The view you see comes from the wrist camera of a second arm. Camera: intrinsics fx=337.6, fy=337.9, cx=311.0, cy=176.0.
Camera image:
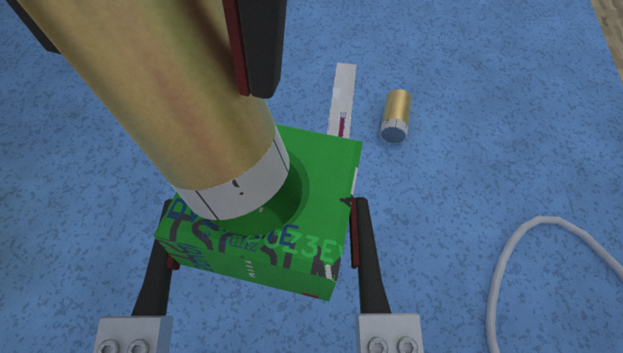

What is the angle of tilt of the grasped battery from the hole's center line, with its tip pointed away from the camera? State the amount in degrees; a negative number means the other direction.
-15

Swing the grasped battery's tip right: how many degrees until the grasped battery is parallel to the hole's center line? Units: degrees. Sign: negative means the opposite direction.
-13

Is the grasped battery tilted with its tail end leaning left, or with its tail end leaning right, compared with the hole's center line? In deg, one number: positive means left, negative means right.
13

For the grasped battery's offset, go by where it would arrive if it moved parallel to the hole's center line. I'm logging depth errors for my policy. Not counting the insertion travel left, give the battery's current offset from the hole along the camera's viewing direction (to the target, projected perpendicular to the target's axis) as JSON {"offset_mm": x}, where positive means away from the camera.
{"offset_mm": -4.9}

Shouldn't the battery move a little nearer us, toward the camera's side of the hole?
No
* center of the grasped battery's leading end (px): (238, 176)
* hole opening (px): (252, 186)
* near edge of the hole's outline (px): (263, 230)
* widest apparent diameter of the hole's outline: 101 px
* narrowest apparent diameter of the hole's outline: 85 px
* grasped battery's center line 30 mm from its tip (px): (169, 62)

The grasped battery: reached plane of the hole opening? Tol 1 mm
no
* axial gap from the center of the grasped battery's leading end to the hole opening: 13.9 mm
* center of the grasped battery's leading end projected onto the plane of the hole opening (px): (245, 203)
